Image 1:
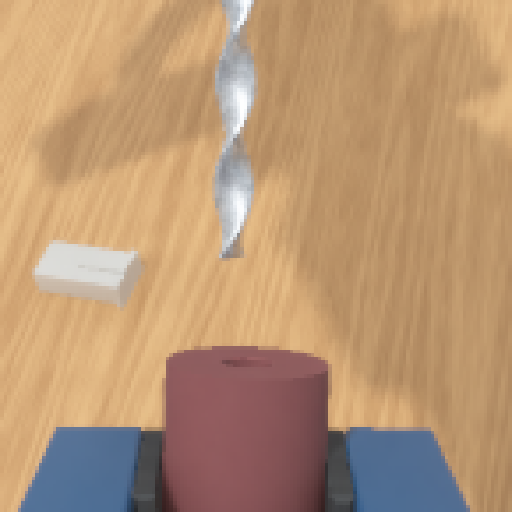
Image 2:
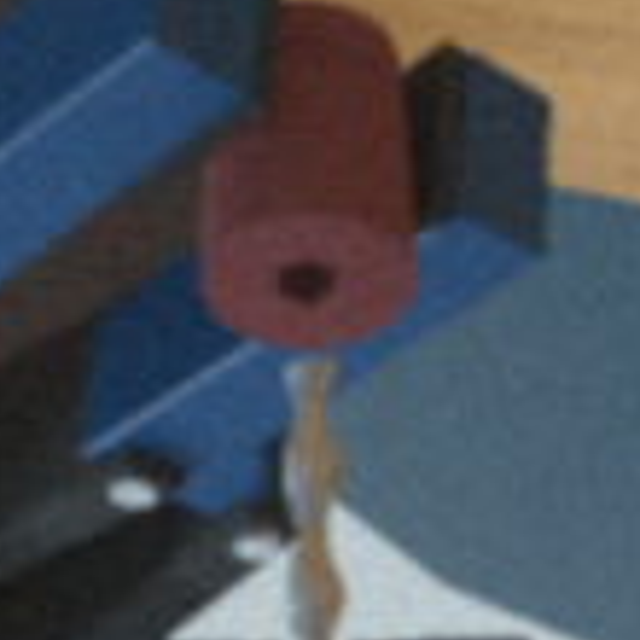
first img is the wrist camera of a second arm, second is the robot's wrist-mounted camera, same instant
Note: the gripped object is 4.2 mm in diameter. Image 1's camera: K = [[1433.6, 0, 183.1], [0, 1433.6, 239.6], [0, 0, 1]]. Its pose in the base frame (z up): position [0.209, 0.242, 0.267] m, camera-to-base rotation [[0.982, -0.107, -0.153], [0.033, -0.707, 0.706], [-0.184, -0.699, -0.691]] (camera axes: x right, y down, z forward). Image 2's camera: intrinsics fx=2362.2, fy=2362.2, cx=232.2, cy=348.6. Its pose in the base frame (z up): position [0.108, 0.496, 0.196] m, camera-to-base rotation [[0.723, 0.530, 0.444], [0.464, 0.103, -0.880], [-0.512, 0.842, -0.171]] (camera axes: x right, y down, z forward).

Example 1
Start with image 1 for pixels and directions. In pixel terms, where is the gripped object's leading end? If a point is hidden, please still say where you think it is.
(231, 256)
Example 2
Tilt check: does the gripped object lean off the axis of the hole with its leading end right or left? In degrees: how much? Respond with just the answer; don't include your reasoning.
0°
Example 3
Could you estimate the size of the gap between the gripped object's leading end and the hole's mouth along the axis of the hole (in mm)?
10.4
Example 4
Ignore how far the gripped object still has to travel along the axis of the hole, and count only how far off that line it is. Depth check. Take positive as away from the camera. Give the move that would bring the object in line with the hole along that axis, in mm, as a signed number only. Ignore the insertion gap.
-2.5
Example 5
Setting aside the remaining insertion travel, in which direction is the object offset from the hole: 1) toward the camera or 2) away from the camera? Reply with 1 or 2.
2
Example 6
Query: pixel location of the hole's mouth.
(247, 362)
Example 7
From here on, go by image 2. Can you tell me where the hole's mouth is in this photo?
(308, 283)
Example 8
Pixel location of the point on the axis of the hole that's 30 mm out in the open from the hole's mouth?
(316, 615)
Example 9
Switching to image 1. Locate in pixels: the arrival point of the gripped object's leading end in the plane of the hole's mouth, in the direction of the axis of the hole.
(228, 356)
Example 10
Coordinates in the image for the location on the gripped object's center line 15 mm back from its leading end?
(235, 109)
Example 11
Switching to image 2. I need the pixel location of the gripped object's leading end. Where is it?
(311, 365)
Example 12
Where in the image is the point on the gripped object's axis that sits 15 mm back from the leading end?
(314, 535)
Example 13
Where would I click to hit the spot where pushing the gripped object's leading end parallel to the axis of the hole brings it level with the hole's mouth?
(308, 258)
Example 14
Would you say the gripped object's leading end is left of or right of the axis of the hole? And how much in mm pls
0.1 mm right
